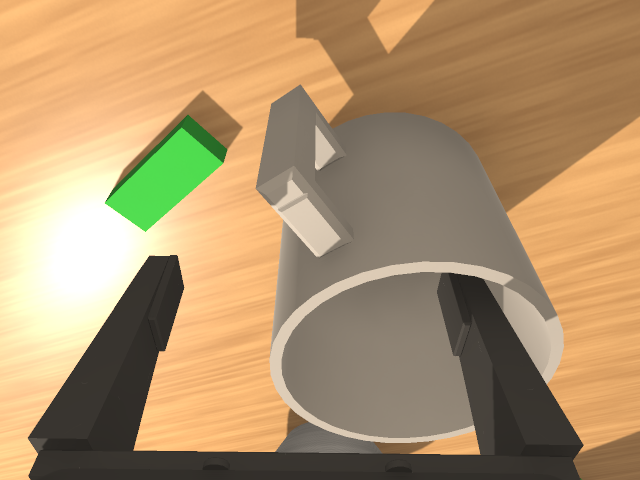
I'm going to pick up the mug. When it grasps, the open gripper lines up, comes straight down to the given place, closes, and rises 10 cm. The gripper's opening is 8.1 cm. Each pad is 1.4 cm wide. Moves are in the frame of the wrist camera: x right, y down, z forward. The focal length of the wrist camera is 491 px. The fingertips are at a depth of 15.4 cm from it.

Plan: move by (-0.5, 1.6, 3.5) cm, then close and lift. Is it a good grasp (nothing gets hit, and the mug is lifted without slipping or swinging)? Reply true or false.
true

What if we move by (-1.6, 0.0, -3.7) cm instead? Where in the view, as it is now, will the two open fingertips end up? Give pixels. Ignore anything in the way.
(70, 281) and (411, 287)

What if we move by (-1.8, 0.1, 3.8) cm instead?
(162, 267) and (371, 271)

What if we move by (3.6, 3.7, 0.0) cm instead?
(297, 388) and (554, 392)

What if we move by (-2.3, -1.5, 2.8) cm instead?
(140, 226) and (359, 231)

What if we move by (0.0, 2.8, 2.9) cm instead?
(203, 342) and (421, 345)

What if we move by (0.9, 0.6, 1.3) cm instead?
(219, 287) and (457, 291)

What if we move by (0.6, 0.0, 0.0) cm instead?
(201, 271) and (460, 275)

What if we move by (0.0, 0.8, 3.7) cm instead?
(208, 286) and (416, 289)
